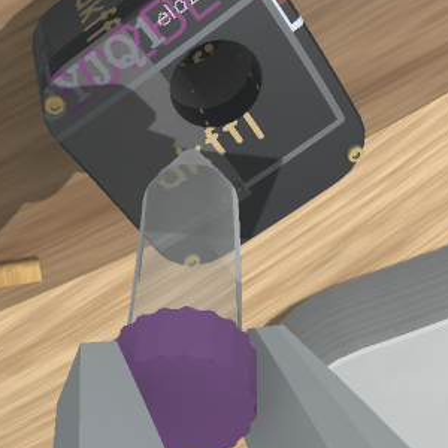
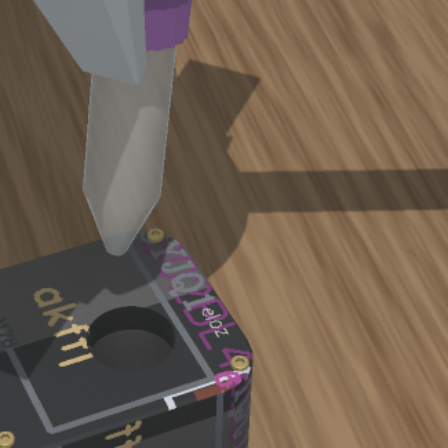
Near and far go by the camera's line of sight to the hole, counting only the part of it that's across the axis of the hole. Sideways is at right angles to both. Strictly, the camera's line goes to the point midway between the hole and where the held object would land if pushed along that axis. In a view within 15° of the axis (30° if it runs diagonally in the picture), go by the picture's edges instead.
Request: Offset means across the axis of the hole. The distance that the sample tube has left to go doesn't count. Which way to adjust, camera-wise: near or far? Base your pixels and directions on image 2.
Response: Near.
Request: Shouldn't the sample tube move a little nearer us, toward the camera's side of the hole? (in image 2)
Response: Yes
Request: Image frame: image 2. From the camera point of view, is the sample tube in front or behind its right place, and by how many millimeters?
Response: Behind, 11 mm
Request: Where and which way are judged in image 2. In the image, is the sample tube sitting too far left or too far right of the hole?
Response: Left
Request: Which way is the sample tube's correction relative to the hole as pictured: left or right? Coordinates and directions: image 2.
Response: Right
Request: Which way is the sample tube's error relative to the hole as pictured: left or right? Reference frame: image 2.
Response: Left
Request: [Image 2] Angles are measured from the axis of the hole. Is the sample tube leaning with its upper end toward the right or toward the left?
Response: Its upper end is leaning toward the right.
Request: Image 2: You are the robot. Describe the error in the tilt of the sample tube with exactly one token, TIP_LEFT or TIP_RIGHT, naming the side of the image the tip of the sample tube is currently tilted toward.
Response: TIP_LEFT
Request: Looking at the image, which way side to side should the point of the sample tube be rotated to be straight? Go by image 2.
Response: Right
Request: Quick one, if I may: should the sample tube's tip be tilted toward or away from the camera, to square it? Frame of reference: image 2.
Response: Away
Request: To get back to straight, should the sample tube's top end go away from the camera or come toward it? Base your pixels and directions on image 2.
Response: Toward
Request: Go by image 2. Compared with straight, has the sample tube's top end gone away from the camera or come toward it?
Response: Away
